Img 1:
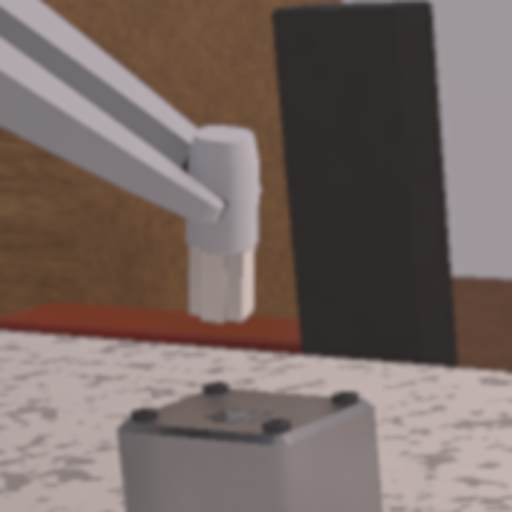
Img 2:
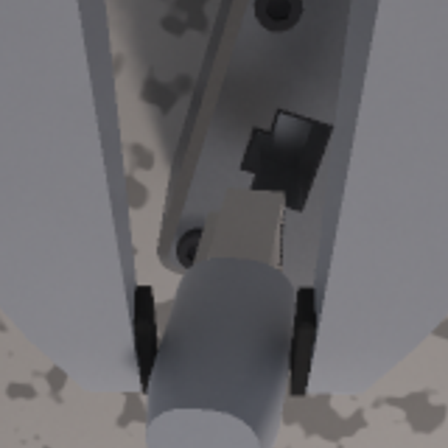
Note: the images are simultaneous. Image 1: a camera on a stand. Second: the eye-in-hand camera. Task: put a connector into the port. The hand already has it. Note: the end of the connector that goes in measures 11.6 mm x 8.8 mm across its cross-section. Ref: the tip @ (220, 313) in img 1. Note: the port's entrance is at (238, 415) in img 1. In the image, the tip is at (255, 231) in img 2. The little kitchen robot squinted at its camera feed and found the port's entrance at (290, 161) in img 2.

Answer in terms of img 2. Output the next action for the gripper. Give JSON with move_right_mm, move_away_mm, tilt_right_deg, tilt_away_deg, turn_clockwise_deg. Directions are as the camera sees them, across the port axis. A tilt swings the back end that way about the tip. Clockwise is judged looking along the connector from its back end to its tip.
{"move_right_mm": 4.6, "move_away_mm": 0.1, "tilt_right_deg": 8, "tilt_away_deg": -9, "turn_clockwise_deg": 17}
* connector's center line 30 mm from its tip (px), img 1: (223, 173)
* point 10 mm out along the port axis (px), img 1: (233, 369)
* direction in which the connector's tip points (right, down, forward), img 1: [-0.07, 0.91, 0.41]
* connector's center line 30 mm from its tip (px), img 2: (216, 397)
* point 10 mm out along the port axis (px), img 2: (292, 189)
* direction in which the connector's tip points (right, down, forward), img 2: [0.15, -0.64, 0.76]
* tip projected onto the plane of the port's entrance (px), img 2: (255, 162)
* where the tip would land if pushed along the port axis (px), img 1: (231, 420)
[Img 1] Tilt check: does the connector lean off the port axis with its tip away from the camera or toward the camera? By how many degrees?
away, 10°
